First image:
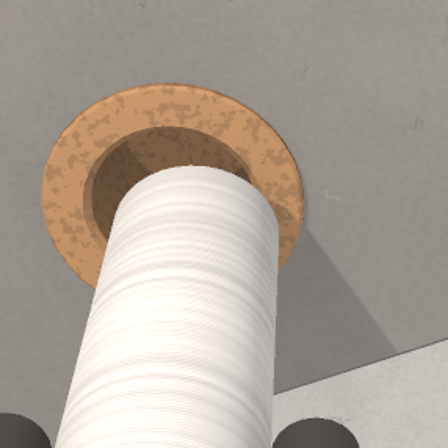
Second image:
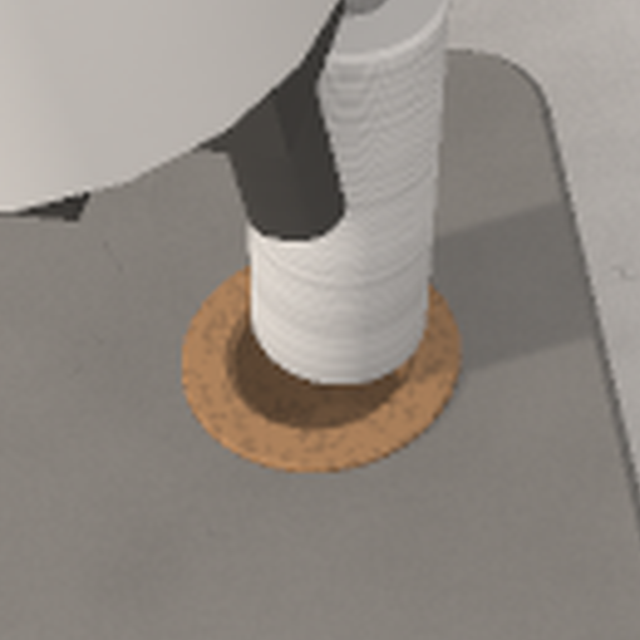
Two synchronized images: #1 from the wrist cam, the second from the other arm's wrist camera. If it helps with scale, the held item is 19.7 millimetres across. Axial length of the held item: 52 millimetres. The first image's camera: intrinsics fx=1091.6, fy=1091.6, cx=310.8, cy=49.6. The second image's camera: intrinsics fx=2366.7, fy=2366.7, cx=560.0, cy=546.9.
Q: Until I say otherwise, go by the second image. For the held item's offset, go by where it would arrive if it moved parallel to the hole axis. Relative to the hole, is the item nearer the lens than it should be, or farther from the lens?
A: Farther
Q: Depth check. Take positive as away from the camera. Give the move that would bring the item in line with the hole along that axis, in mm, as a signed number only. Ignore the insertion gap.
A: -2.3
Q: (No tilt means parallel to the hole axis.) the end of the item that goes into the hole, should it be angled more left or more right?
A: right
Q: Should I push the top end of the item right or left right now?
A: Left
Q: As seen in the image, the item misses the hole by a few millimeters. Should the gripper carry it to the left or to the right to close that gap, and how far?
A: To the left, 2.7 mm
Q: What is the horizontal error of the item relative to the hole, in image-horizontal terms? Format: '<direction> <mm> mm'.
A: right 2.7 mm
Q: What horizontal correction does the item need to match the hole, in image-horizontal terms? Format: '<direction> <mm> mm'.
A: left 2.7 mm
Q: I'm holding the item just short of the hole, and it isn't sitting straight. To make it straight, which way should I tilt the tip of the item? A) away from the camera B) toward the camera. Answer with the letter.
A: B
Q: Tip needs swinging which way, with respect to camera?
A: Toward the camera.
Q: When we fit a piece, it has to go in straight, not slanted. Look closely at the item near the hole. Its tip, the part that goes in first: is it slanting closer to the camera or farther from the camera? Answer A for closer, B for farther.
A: B
